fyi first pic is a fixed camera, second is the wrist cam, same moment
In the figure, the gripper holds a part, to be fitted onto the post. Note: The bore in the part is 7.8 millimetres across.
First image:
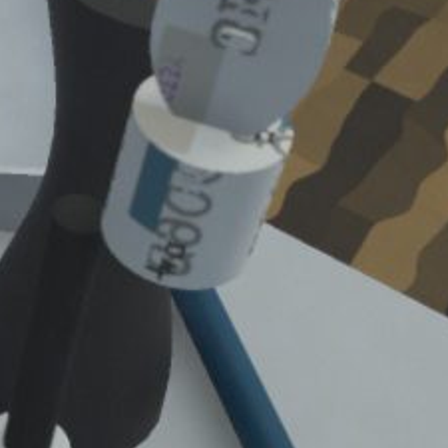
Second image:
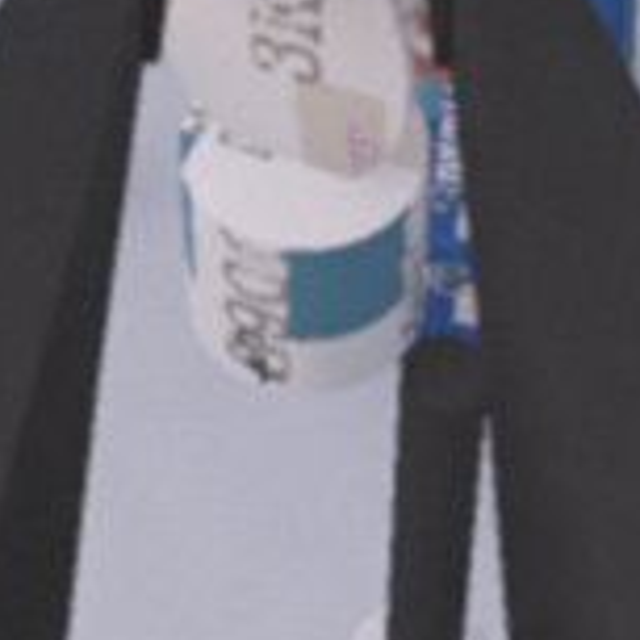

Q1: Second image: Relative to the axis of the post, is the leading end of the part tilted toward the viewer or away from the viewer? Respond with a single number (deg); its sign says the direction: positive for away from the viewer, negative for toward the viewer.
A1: 0
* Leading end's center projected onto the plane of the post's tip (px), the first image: (172, 247)
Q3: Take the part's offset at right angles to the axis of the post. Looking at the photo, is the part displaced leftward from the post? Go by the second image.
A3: Yes
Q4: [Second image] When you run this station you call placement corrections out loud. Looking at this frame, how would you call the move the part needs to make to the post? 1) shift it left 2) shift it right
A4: 2
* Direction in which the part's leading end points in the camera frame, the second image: [0.02, 0.74, 0.67]
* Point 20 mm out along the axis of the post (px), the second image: (455, 225)
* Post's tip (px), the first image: (80, 213)
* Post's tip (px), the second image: (444, 372)
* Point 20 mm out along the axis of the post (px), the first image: (107, 95)
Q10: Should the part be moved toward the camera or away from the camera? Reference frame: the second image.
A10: toward the camera
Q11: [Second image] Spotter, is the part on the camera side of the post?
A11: No
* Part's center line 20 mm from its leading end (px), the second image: (303, 143)
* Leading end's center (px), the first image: (175, 236)
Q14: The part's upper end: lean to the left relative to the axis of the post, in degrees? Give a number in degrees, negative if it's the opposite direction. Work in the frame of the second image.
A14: 1
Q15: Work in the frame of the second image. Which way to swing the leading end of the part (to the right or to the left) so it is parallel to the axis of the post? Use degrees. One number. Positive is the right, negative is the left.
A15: -1
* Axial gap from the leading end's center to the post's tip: 2.1 mm
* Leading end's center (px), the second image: (306, 294)
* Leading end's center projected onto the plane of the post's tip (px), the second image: (306, 308)
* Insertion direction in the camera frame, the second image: [0.00, 0.74, 0.67]
